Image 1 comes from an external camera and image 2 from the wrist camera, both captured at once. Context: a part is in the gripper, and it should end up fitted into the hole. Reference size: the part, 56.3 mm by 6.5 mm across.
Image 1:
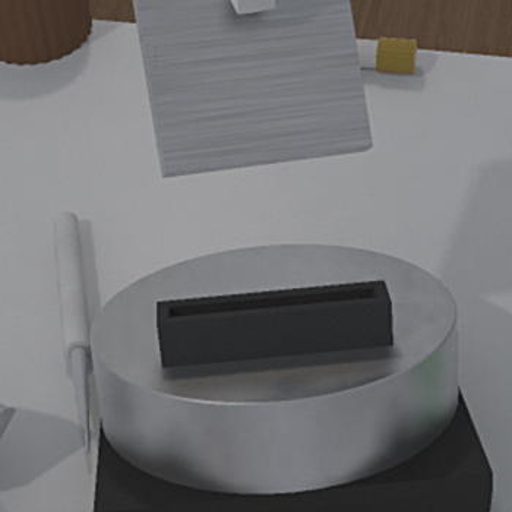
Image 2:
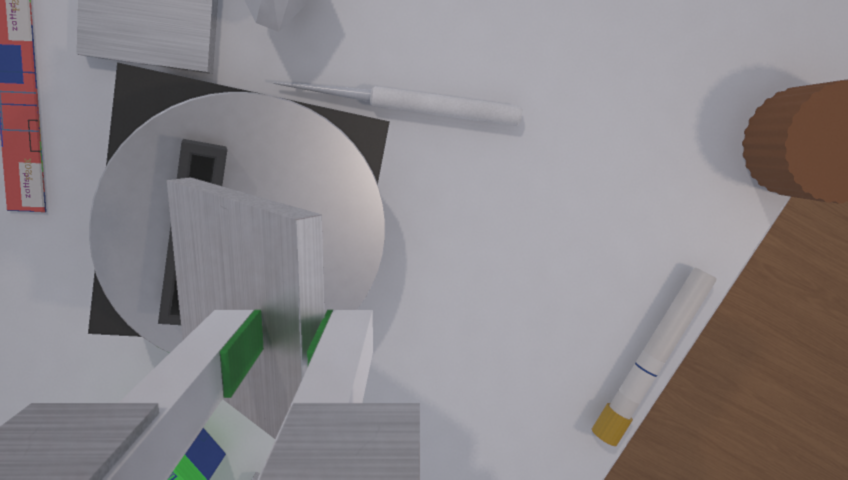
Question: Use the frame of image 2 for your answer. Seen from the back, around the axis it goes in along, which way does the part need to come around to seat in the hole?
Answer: Clockwise
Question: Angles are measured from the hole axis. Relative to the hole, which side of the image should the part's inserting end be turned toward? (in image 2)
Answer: Right
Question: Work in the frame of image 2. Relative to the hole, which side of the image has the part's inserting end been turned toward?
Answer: Left
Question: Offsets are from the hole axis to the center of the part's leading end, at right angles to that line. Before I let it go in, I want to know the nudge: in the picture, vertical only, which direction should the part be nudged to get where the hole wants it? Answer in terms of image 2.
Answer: Up
